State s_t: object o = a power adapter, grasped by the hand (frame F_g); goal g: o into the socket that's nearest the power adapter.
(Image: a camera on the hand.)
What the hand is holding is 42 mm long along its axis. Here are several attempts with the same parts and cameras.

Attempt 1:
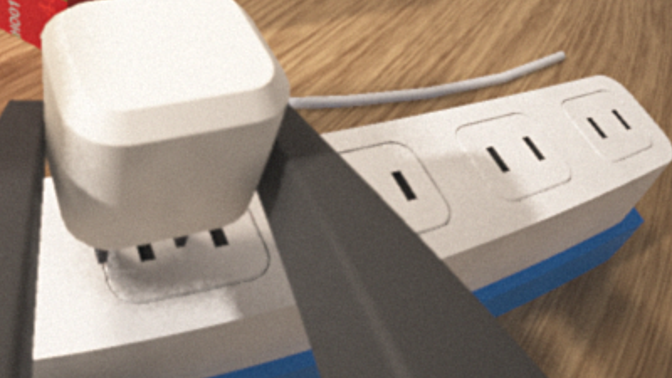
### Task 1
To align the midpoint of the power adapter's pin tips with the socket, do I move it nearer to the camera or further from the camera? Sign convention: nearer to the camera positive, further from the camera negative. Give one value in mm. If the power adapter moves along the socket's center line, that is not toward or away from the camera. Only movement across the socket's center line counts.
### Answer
-4.2
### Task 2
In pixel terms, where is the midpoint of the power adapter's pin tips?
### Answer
[136, 240]
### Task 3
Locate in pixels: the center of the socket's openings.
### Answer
[179, 235]
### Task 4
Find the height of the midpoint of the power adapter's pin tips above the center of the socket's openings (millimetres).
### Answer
2.4 mm

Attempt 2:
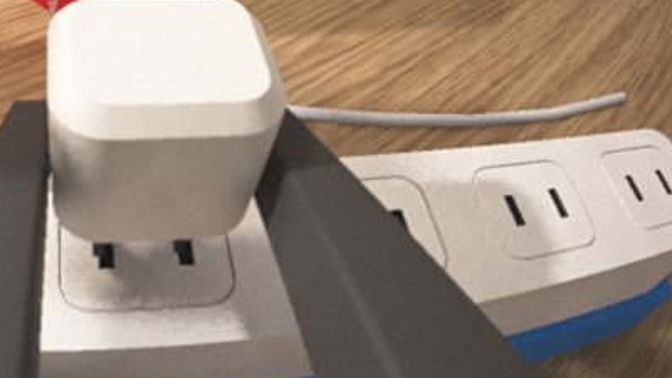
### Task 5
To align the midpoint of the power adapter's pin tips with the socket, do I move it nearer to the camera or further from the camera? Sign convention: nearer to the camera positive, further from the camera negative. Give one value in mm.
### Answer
+0.7
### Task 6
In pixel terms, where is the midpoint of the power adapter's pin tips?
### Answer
[136, 239]
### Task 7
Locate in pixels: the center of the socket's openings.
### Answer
[145, 247]
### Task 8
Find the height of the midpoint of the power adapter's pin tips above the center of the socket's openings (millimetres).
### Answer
1.0 mm

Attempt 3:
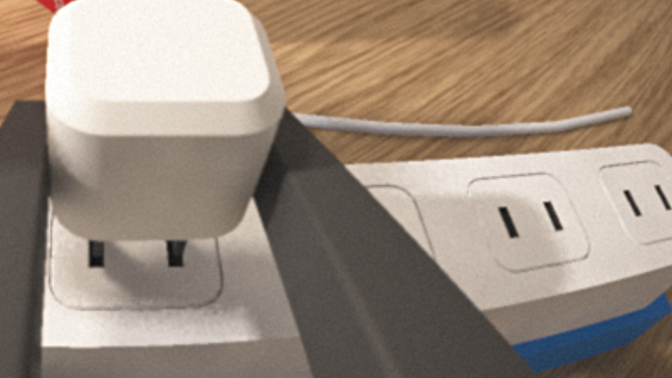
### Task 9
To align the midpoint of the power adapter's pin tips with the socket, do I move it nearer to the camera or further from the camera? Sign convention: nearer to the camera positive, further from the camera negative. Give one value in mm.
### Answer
0.0
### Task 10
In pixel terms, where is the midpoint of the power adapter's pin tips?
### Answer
[136, 240]
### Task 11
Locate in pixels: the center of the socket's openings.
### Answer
[135, 248]
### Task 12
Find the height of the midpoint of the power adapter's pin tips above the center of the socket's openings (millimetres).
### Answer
2.6 mm
